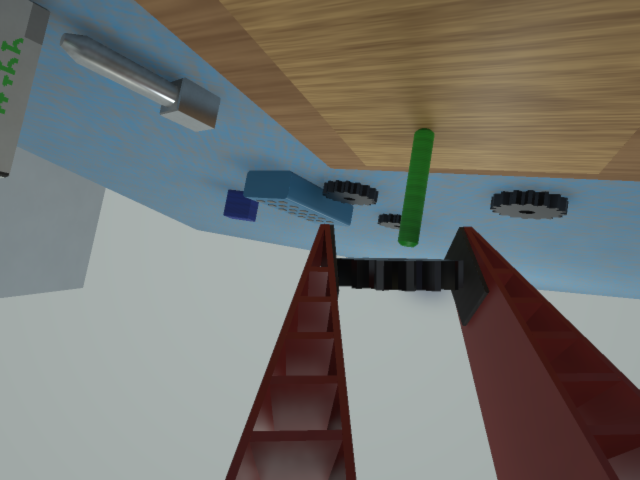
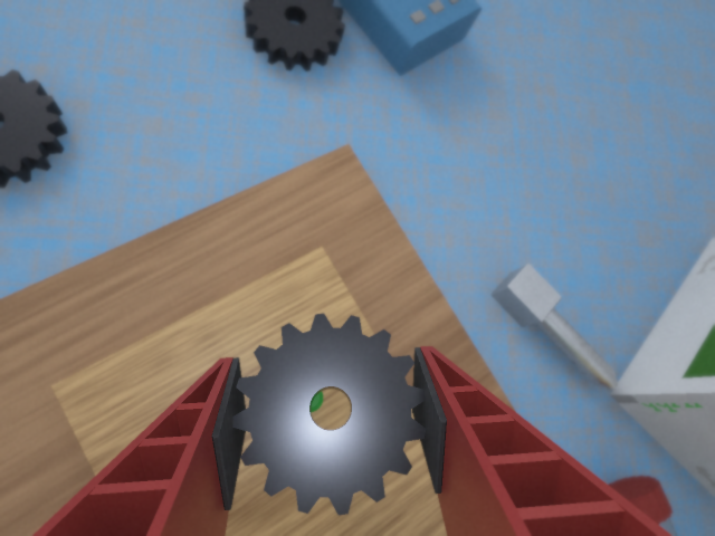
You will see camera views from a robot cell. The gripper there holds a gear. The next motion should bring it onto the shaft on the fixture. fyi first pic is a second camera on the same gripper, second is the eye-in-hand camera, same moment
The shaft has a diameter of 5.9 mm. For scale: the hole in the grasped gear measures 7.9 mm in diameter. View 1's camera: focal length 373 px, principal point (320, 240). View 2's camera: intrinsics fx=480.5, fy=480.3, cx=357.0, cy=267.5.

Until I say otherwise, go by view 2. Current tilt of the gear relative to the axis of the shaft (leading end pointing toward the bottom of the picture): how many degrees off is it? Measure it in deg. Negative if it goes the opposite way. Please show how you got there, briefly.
Leading end at (330, 409)
10 mm back along its center line: (330, 407)
If it were straight, that would be at (339, 409)
The difference has a component of 2.3 px toward the top of the picture
At about 5.81 px/mm, that's 2.3 / 5.81 = 0.4 mm
Its back end leans asin(0.4 / 10) = 2° that way, so its leading end points toward the bottom of the picture
=> 2

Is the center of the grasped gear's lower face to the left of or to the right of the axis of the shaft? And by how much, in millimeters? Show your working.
Leading end at (330, 409), shaft at (310, 397)
Gap along the axis ≈ 4.5 mm
Pushed straight on, it lands at (327, 408)
Its miss has a component of 17.3 px right
Scale that way ≈ 4.79 px/mm
Offset = 17.3 / 4.79 = 3.6 mm
=> 3.6 mm right

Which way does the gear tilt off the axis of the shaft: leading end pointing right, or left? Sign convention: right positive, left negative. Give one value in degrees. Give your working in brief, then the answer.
Leading end at (330, 409)
10 mm back along its center line: (330, 407)
If it were straight, that would be at (339, 409)
The difference has a component of 9.0 px left
At about 5.5 px/mm, that's 9.0 / 5.5 = 1.6 mm
Its back end leans asin(1.6 / 10) = 9° that way, so its leading end points right
=> 9

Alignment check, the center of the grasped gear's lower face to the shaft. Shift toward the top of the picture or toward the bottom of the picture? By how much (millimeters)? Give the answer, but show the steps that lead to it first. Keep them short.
Leading end at (330, 409), shaft at (310, 397)
Gap along the axis ≈ 4.5 mm
Pushed straight on, it lands at (327, 408)
Its miss has a component of 11.1 px toward the bottom of the picture
Scale that way ≈ 5.0 px/mm
Offset = 11.1 / 5.0 = 2.2 mm
=> 2.2 mm up
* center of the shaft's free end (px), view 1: (407, 246)
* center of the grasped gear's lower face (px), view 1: (395, 259)
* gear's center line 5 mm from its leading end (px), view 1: (395, 276)
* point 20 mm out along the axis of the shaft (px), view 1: (396, 314)
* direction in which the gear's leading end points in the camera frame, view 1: [0.01, -1.00, 0.03]
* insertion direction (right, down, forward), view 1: [0.17, -0.98, 0.09]
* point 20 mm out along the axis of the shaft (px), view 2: (324, 396)
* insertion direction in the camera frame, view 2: [-0.21, 0.26, 0.94]
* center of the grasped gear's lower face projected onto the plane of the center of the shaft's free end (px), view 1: (398, 243)
